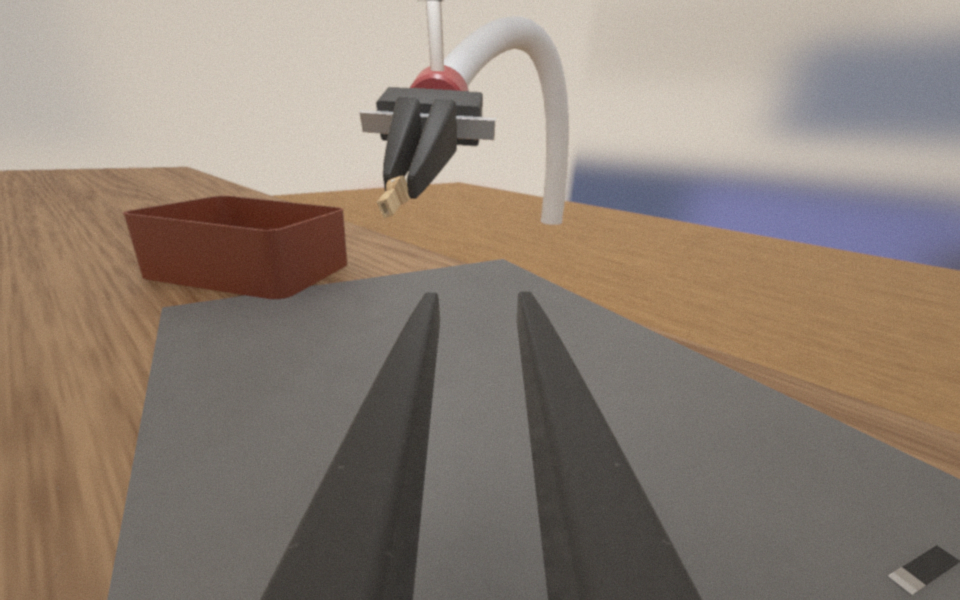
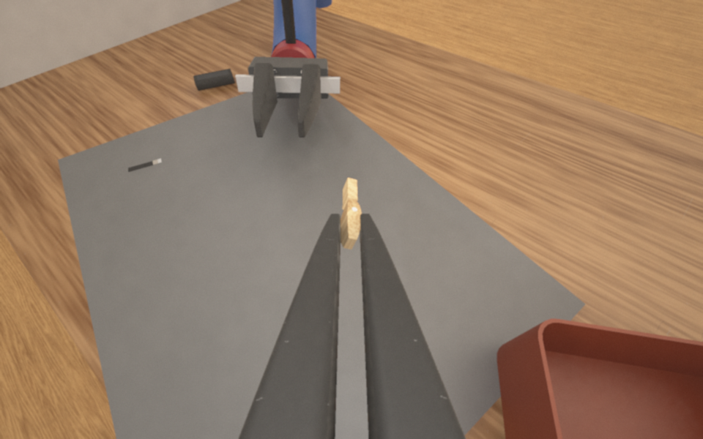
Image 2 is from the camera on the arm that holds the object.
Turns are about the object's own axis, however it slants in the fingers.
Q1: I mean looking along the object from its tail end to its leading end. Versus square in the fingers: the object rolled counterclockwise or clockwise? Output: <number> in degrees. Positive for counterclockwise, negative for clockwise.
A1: -19

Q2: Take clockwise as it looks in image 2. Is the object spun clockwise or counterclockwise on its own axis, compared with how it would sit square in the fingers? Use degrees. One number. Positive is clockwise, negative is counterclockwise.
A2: 19

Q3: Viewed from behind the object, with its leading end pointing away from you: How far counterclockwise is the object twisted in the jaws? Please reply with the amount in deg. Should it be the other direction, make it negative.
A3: -19

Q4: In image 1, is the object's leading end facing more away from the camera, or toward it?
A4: Toward
